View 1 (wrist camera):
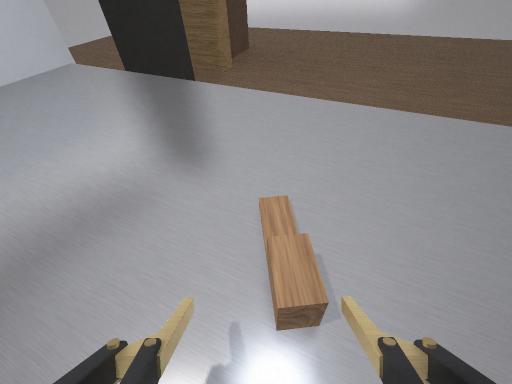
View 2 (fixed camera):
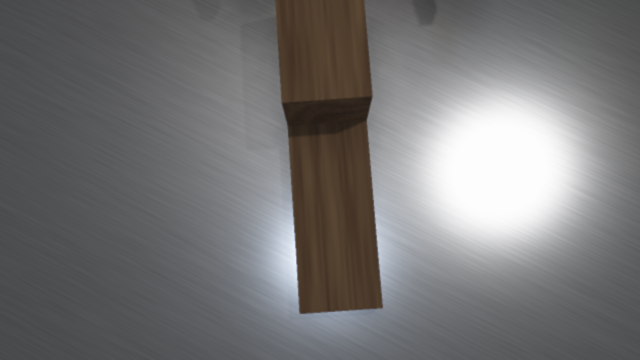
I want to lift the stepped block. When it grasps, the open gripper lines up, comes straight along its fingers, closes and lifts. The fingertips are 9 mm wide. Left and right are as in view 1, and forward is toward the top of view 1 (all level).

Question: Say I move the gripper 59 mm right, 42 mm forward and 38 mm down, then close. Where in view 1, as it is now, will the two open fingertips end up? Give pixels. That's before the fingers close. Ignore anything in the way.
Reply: [287, 268] and [393, 267]

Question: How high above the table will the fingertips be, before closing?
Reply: 20 mm

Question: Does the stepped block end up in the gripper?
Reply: No.
